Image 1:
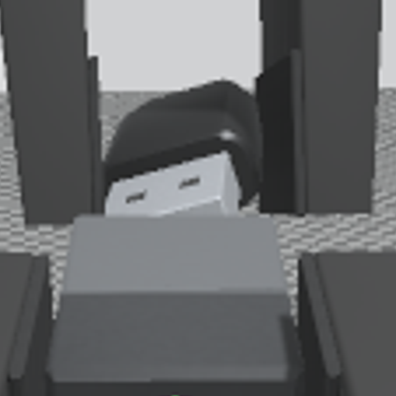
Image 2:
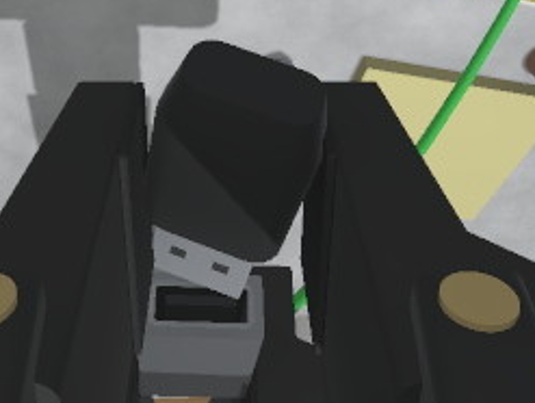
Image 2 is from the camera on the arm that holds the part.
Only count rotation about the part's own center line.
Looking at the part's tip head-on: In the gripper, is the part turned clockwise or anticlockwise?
anticlockwise

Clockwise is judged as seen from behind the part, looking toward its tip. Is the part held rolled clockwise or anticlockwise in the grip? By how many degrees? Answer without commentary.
clockwise, 18 deg

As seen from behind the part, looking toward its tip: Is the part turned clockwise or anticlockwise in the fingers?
clockwise

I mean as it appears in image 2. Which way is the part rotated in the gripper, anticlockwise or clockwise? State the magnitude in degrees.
clockwise, 18 deg
